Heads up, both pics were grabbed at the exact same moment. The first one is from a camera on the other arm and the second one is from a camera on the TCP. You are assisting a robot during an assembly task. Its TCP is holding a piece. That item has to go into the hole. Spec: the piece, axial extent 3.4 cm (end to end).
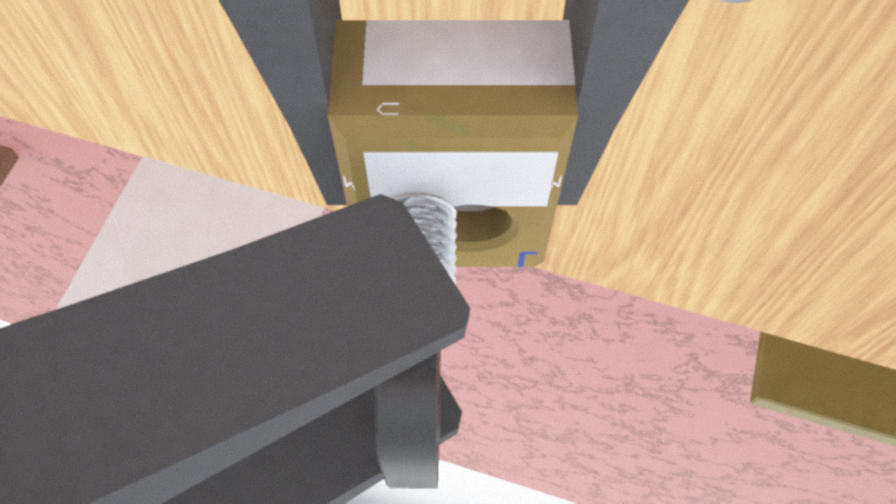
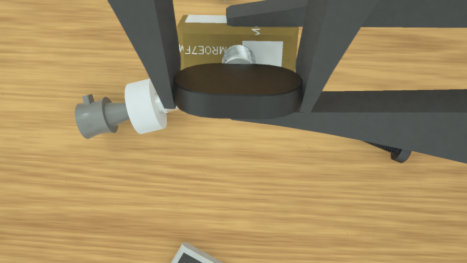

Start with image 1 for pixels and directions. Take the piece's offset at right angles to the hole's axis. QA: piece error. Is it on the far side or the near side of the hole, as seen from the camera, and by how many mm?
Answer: Near side, 5.1 mm
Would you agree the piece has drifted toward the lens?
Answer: Yes
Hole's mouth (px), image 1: (471, 229)
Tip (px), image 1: (418, 211)
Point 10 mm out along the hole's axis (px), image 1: (472, 296)
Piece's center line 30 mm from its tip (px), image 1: (411, 442)
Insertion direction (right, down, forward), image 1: [0.00, -0.88, 0.47]
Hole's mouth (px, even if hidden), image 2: (221, 81)
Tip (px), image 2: (238, 60)
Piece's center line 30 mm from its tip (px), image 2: (237, 100)
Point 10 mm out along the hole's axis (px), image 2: (220, 94)
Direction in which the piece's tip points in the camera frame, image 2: [0.02, -0.46, 0.89]
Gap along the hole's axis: 0.2 mm
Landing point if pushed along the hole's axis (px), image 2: (238, 60)
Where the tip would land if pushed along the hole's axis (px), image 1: (418, 209)
